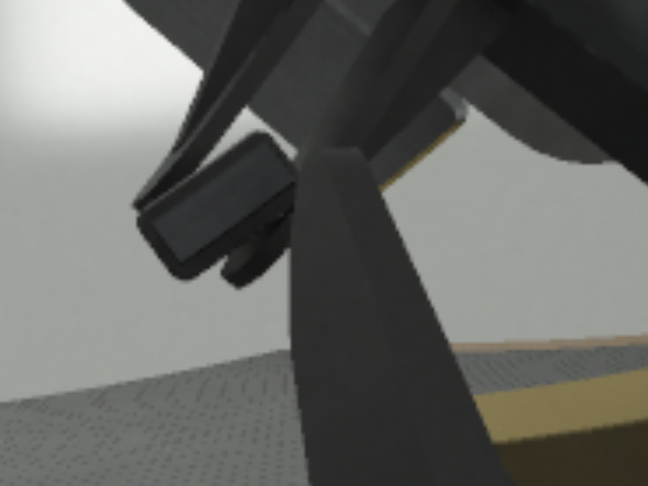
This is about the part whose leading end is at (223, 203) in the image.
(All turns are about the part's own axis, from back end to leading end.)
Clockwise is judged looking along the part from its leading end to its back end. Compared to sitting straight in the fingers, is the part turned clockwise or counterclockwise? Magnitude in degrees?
Clockwise, 15°
